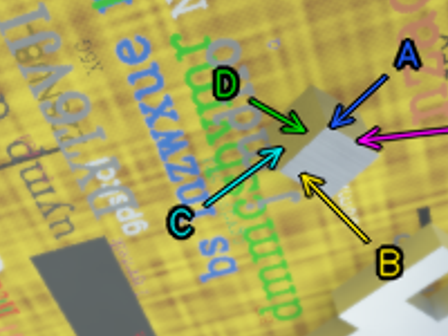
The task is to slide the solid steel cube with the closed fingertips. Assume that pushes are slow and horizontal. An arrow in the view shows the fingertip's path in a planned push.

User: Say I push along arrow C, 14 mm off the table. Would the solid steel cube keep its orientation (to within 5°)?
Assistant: No.
